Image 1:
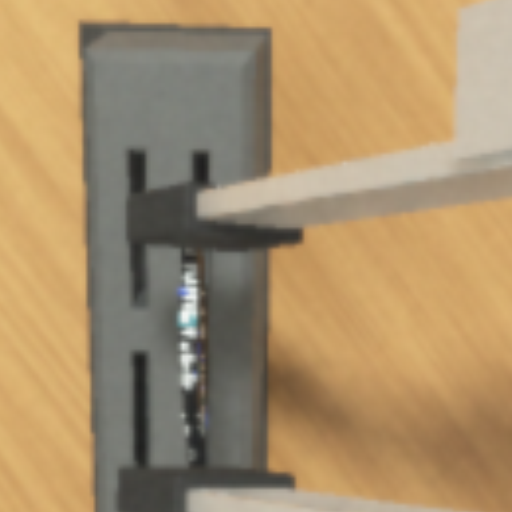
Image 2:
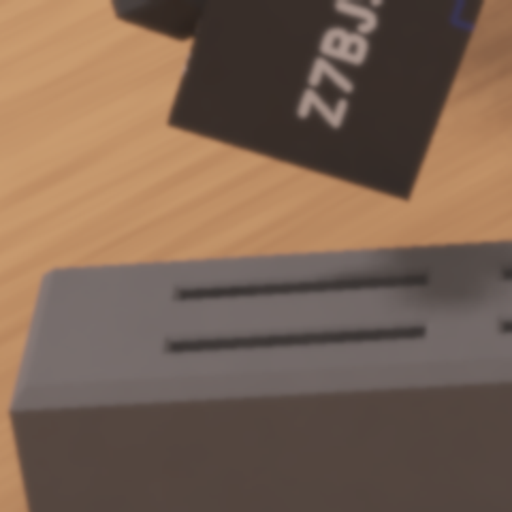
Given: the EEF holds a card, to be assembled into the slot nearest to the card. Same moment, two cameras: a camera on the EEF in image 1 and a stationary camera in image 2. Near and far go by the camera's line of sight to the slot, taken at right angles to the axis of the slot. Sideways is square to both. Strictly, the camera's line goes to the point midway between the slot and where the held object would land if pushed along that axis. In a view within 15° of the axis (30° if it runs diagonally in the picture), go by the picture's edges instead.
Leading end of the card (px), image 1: (196,257)
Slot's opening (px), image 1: (200,233)
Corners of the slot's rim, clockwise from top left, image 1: (192,152), (208,153), (209,312), (193,311)
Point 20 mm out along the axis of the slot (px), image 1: (183,270)
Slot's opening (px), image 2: (302,284)
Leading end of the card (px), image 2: (288,160)
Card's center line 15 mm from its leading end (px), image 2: (338,17)
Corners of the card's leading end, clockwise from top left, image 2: (167,117), (408,194), (408,203), (165,126)
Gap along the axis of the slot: 13.0 mm
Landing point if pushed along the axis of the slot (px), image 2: (302,279)
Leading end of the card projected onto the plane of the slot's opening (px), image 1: (207,234)
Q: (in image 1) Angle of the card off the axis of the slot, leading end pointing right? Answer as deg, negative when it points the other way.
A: -15
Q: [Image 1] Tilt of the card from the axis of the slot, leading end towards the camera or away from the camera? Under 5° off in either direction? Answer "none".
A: Towards
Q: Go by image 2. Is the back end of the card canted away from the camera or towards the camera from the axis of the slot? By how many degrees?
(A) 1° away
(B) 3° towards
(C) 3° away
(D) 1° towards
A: C
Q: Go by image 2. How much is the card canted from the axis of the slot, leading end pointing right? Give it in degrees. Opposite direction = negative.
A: -24
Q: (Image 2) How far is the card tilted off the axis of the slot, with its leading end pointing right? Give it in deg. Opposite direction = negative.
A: -24
